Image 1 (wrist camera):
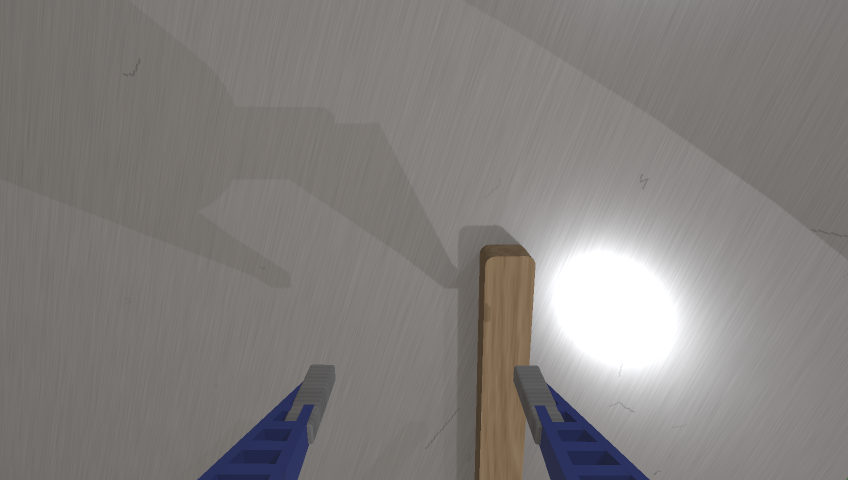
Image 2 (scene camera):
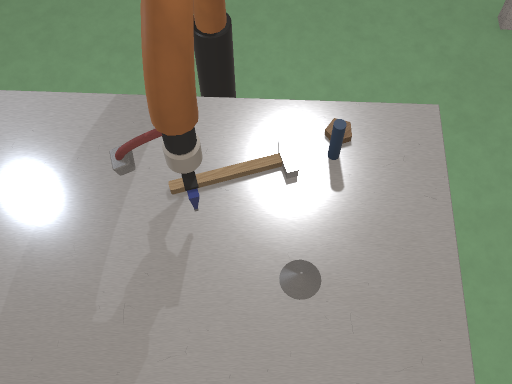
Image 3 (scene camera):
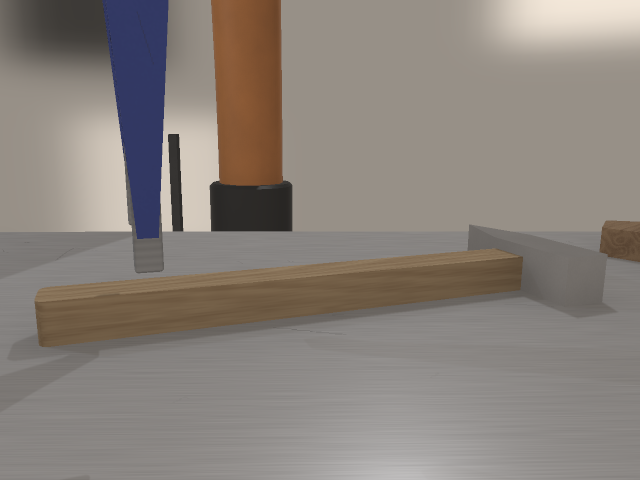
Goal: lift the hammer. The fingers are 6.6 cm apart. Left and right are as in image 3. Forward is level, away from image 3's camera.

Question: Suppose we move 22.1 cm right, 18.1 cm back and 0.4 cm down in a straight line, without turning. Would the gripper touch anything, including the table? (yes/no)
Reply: no
